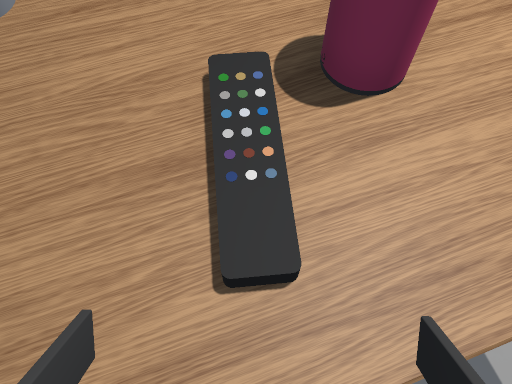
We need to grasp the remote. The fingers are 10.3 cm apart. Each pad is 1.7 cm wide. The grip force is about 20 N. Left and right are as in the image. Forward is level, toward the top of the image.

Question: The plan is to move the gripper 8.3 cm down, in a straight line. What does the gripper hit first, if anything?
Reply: Nothing
